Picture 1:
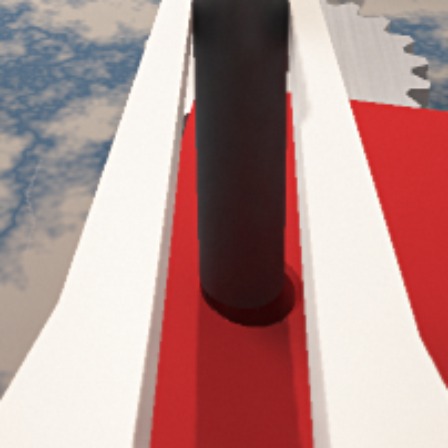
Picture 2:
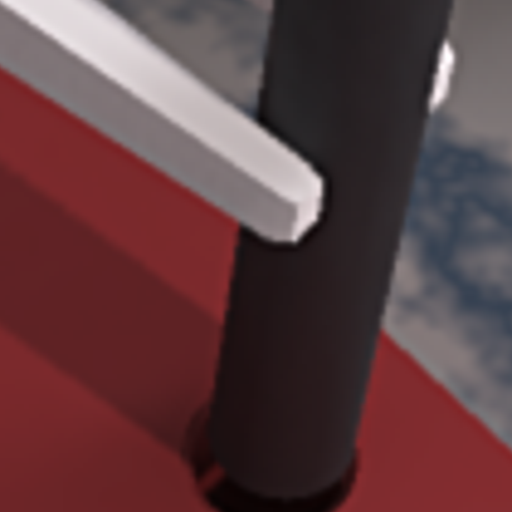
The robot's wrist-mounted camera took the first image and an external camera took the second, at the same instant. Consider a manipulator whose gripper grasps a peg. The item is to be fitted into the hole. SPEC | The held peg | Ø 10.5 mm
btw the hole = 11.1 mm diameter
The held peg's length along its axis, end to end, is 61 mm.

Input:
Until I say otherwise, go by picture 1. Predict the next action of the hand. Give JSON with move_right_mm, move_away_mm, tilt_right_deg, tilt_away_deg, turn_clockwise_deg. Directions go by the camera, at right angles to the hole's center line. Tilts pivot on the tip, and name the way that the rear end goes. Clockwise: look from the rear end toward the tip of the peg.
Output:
{"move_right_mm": 1.1, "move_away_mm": 0.1, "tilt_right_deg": 1, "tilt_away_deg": -1, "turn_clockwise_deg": 0}
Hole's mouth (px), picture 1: (250, 285)
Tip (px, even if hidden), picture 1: (241, 278)
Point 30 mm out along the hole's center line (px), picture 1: (256, 79)
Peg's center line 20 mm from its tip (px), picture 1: (240, 142)
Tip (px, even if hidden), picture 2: (281, 436)
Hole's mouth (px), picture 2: (269, 456)
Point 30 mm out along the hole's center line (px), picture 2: (304, 214)
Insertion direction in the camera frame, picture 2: [-0.06, 0.61, 0.79]
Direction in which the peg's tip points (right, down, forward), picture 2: [-0.08, 0.62, 0.78]
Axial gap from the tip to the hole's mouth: 1.2 mm
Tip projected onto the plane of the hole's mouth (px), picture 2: (279, 445)
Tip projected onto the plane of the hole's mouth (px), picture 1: (241, 285)
